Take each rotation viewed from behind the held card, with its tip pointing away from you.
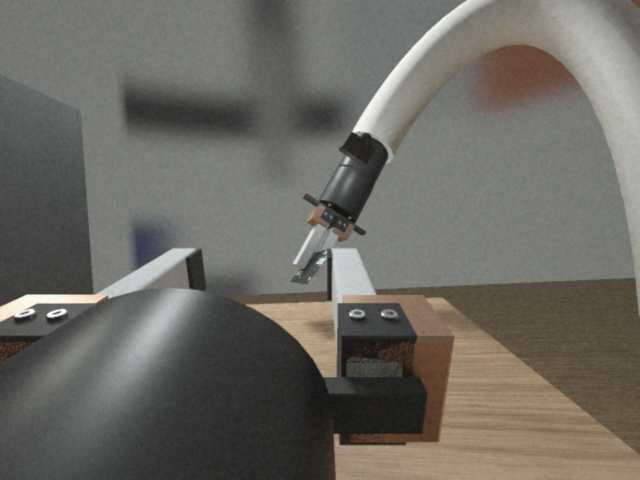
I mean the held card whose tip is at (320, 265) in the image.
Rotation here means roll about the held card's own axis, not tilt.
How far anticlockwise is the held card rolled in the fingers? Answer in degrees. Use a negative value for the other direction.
10
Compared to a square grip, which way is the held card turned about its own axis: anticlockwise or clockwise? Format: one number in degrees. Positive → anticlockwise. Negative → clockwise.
10
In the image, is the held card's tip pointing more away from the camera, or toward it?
Toward
